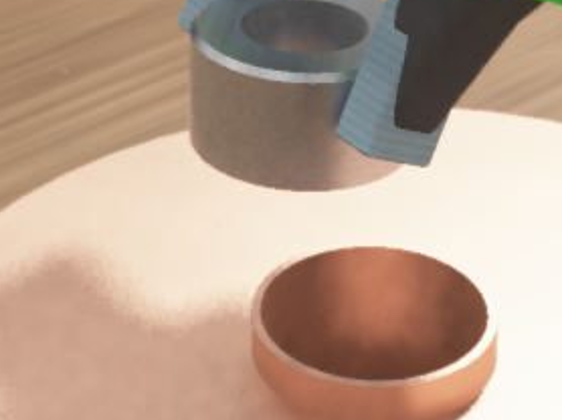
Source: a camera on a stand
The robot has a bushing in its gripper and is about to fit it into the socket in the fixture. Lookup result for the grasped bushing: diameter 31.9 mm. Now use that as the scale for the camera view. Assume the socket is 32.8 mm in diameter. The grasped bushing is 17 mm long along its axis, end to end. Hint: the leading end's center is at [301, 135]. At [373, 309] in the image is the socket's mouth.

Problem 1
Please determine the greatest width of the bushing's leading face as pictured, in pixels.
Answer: 225 px

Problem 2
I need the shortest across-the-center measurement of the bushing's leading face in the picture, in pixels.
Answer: 107 px

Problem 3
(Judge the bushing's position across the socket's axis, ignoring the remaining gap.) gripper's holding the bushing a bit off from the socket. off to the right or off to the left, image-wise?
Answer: to the left

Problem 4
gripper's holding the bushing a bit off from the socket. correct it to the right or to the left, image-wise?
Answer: to the right

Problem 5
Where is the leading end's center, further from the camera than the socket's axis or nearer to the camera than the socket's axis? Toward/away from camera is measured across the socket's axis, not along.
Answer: Further

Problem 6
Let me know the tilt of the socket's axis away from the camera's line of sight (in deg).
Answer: 55°

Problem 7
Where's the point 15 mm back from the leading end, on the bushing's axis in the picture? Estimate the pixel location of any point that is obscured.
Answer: [304, 38]

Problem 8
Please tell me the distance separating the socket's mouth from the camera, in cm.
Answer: 28.5 cm

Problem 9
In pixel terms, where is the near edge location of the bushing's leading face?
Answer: [300, 191]

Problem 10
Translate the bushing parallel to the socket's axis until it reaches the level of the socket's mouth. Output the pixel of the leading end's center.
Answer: [304, 297]

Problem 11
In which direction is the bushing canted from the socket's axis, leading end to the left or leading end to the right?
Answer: Left

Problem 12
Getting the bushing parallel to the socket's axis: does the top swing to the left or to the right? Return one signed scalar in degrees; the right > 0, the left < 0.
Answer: -2

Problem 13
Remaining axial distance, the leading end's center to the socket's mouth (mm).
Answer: 26.7 mm

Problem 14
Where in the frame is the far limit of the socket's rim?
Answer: [371, 246]

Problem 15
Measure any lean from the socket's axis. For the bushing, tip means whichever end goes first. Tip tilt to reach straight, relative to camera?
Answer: 2° away from the camera.

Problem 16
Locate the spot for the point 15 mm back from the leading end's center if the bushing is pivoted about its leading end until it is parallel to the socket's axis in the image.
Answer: [299, 39]
